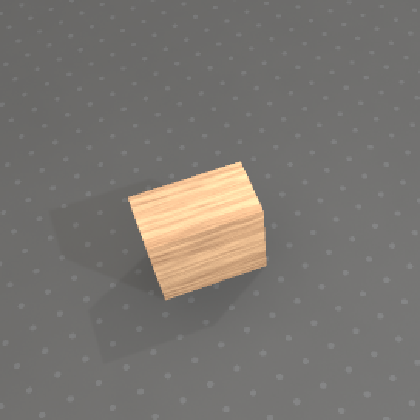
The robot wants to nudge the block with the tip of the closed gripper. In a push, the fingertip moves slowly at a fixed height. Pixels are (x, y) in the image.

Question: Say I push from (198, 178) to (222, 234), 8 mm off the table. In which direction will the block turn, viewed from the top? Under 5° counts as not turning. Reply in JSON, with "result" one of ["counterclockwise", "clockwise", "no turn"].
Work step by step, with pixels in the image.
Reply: In the image, it goes mostly down.
The center of mass is at (201, 233). Projected to the push's height, it's at (204, 249).
The push's line passes right of the center of mass.
Pushing down, right of the center of mass, turns it clockwise.
Answer: {"result": "clockwise"}
